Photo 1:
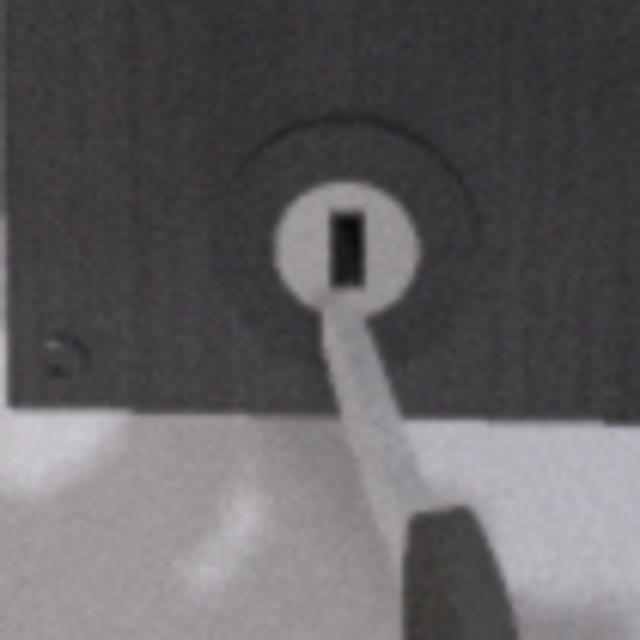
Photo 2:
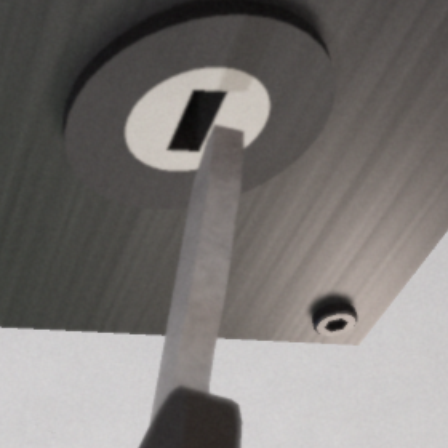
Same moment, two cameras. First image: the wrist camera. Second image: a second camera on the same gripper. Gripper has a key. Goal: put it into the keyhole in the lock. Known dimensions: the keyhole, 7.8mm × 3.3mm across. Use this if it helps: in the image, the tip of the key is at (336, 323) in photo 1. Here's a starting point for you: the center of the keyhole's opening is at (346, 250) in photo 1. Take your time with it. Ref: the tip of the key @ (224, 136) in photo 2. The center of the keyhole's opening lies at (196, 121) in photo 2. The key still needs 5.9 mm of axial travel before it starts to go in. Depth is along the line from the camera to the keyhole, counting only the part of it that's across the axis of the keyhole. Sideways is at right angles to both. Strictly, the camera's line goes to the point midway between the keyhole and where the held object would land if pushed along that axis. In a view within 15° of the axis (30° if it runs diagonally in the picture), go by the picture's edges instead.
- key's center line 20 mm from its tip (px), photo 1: (385, 464)
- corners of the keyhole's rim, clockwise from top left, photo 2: (192, 89), (228, 90), (199, 151), (166, 150)
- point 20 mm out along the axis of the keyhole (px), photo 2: (232, 281)
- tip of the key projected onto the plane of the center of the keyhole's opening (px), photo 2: (214, 91)
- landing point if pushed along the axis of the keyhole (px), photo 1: (342, 287)
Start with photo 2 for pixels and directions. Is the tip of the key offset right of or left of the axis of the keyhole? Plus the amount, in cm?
0.21 cm right
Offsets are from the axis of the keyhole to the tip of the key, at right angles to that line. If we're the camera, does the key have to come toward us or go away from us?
away from us
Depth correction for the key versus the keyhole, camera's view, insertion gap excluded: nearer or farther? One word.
farther
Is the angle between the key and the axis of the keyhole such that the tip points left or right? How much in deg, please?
14 degrees right
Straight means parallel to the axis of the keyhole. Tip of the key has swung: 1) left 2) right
2
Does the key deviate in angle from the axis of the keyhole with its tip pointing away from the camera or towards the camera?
away
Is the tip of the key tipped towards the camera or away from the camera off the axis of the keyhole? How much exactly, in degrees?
9 degrees away
